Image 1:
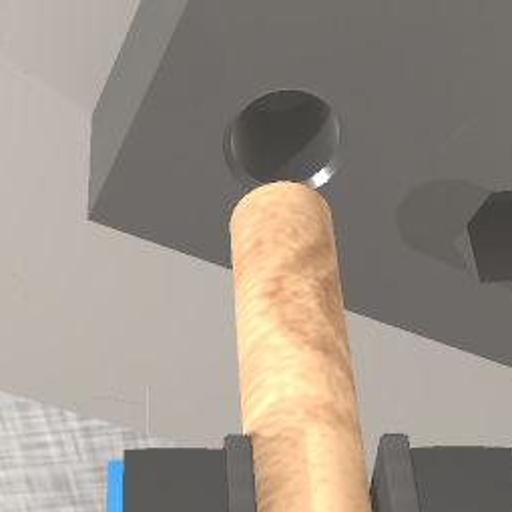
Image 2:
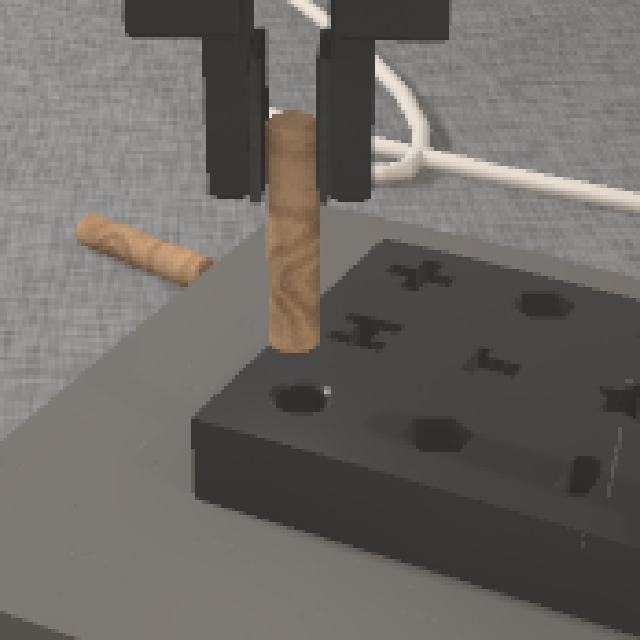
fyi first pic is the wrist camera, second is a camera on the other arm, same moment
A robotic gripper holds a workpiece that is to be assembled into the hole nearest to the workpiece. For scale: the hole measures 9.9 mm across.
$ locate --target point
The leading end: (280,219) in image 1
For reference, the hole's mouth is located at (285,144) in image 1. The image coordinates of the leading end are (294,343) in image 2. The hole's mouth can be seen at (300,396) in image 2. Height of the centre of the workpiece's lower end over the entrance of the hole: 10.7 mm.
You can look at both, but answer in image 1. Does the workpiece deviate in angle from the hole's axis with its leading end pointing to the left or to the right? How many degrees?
0°
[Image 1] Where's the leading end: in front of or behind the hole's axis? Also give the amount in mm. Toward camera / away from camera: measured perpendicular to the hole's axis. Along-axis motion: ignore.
0 mm
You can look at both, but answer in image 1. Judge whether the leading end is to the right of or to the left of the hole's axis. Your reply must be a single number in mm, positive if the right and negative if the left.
-1
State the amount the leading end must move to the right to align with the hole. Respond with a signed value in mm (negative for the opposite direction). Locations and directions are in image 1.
1
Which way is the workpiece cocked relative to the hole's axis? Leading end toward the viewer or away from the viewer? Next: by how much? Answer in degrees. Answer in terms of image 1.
0°
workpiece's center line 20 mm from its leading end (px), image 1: (297,388)
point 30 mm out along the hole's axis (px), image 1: (311,381)
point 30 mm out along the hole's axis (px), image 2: (300,242)
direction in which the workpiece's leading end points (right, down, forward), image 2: [0.05, 0.75, 0.66]
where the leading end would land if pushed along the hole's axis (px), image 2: (294,396)
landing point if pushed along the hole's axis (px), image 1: (272,144)
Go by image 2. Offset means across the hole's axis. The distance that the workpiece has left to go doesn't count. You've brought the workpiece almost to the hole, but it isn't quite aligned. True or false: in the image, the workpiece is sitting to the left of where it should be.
True
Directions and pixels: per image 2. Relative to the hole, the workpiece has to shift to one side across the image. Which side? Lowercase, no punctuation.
right
